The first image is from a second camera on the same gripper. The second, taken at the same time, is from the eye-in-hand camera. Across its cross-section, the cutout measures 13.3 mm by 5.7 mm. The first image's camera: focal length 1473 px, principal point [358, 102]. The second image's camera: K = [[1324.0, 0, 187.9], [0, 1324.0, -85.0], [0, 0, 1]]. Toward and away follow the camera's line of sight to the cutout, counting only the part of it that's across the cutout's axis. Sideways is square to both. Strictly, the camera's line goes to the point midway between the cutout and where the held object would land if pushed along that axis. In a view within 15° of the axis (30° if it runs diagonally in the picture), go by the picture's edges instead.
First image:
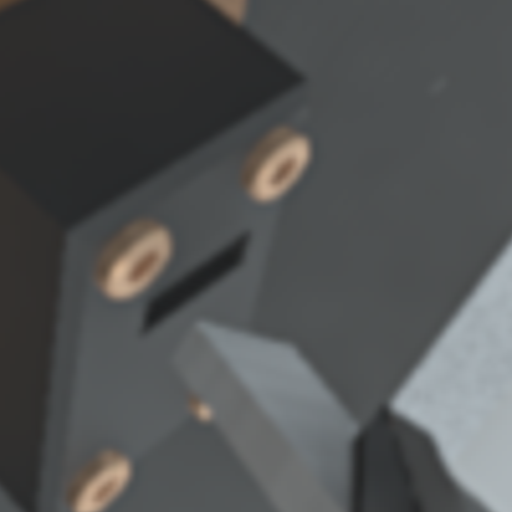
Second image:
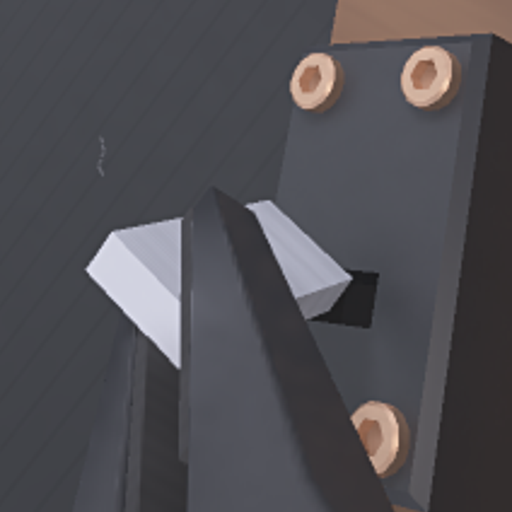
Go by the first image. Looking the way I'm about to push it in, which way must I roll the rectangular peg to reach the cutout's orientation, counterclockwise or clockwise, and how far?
Counterclockwise, 37°.
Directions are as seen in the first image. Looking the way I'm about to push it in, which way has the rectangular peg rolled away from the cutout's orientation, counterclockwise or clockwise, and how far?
Clockwise, 37°.
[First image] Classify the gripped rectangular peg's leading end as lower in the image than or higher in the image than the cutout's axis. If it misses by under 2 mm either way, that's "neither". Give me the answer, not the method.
Lower
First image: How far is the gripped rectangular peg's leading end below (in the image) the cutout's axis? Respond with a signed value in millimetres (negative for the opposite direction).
2.5
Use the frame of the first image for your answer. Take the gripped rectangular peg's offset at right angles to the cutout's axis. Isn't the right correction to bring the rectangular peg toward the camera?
Yes
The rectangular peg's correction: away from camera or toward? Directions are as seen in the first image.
Toward the camera.
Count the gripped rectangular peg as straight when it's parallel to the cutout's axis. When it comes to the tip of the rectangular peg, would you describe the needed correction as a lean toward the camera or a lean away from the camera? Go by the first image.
Toward
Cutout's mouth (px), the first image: [196, 282]
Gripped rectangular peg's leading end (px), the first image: [233, 354]
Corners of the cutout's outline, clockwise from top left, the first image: [146, 301], [251, 227], [242, 264], [140, 338]
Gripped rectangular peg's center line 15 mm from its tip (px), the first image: [313, 457]
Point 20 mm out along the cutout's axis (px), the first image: [353, 425]
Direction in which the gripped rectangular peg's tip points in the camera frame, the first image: [-0.51, -0.46, 0.73]
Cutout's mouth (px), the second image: [327, 295]
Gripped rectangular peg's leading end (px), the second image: [298, 254]
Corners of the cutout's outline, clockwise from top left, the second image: [288, 263], [379, 272], [370, 329], [279, 316]
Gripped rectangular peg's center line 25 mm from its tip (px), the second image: [173, 290]
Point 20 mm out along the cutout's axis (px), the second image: [192, 253]
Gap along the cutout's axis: 6.7 mm
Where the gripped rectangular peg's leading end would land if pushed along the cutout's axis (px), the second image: [341, 268]
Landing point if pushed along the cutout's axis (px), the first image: [183, 307]
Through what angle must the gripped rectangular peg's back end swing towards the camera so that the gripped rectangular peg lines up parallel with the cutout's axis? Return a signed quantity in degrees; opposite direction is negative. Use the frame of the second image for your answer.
-21
